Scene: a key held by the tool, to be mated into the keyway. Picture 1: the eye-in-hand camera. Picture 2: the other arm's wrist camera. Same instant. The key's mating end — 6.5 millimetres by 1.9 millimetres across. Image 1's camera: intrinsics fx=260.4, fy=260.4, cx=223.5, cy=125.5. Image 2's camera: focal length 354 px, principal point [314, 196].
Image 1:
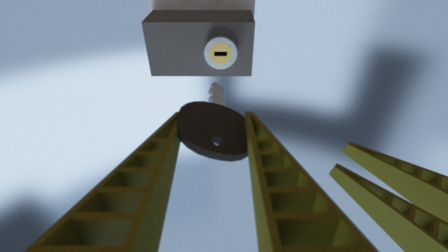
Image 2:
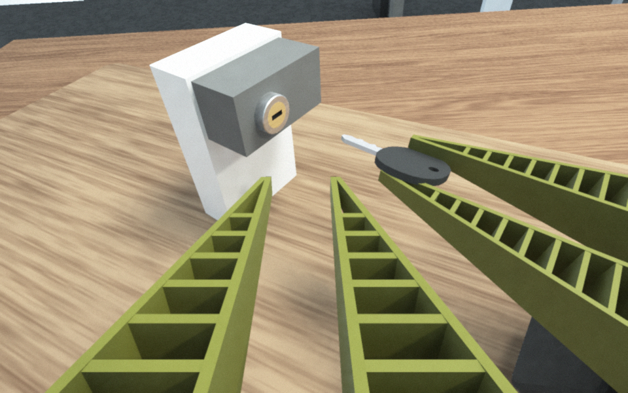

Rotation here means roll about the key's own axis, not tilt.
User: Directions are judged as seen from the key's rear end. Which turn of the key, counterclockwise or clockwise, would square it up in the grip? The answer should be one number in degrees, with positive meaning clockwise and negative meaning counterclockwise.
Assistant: -18.5
